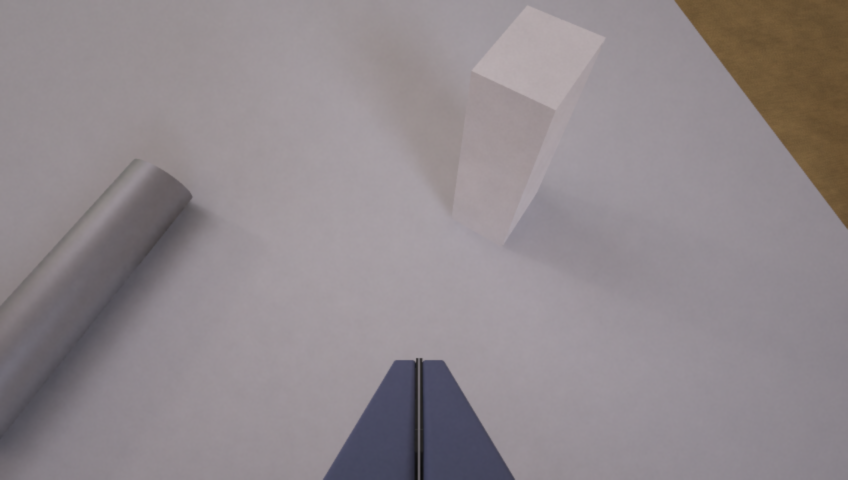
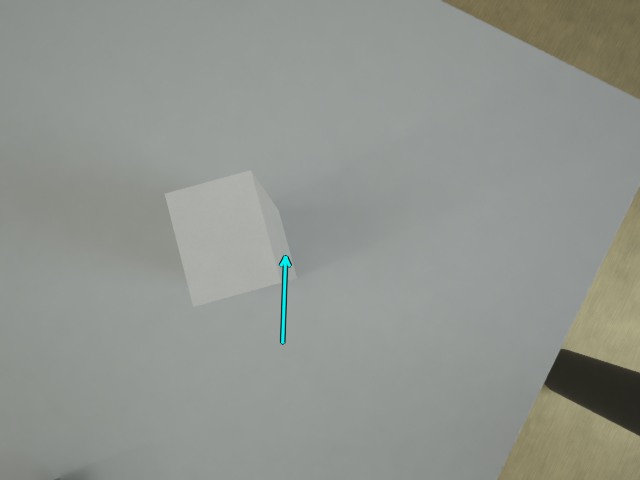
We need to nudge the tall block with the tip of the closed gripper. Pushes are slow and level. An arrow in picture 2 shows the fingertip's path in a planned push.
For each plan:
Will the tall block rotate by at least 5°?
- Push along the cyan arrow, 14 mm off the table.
Yes
